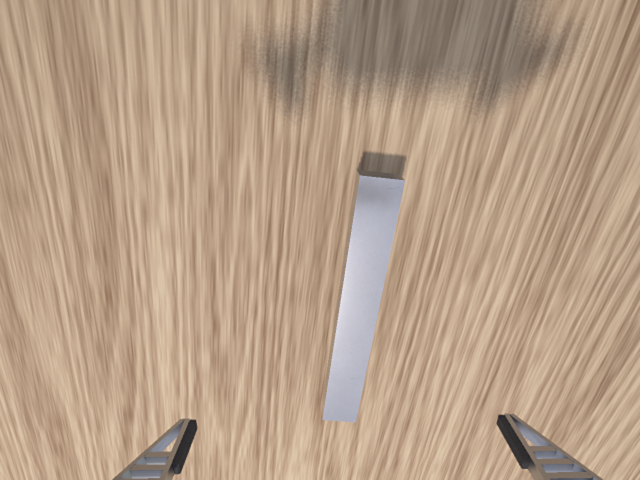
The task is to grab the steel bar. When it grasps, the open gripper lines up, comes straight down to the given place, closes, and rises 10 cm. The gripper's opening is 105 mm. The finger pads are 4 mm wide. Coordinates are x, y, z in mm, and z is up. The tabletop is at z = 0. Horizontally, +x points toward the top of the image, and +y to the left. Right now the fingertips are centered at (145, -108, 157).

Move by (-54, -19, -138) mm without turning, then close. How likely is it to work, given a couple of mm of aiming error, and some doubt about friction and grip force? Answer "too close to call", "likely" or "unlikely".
too close to call
